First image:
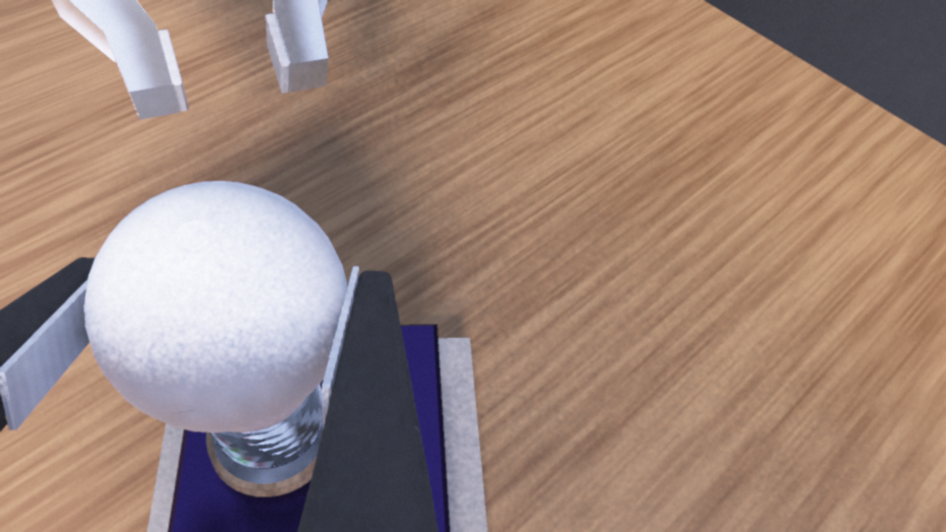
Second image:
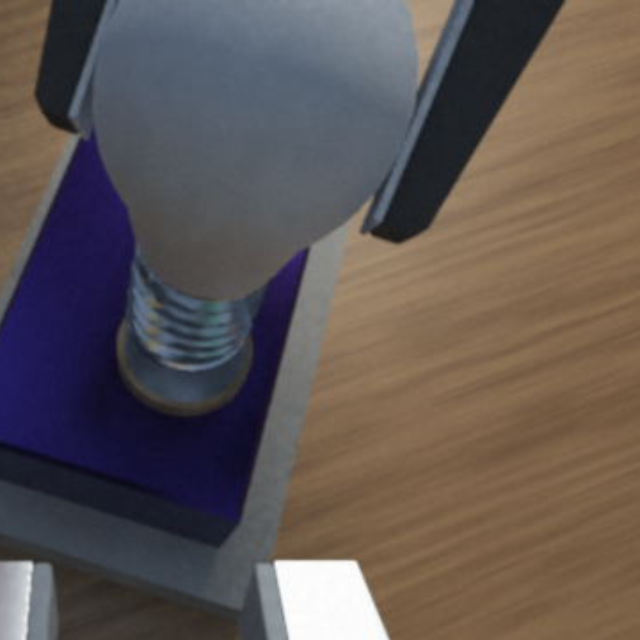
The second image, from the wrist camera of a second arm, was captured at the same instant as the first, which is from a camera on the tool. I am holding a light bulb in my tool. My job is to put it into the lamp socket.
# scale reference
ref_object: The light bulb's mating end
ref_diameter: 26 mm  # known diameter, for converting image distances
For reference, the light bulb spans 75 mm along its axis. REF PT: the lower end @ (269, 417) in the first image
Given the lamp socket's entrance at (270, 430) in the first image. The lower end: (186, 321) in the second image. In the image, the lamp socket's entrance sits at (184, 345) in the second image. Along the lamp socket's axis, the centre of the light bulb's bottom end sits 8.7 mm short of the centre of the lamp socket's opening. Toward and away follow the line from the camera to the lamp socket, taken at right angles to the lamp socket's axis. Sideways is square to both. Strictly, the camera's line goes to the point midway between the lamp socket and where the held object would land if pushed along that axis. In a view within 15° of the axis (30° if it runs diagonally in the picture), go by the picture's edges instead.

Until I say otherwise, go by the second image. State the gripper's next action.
Swing the light bulb's back end 5 degrees towards the camera, pivoting on its lower end. Shift the light bulb 0.9 mm right and 0.9 mm towards the camera. Then push it straight in.

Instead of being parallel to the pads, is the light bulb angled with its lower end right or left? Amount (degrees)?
0 degrees
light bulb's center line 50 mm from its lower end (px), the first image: (227, 315)
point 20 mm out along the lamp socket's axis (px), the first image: (259, 391)
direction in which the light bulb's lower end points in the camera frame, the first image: [-0.08, 0.53, 0.85]
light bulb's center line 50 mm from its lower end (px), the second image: (241, 124)
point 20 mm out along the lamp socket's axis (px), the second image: (196, 297)
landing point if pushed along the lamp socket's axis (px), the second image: (181, 341)
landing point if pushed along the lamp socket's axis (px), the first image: (273, 433)
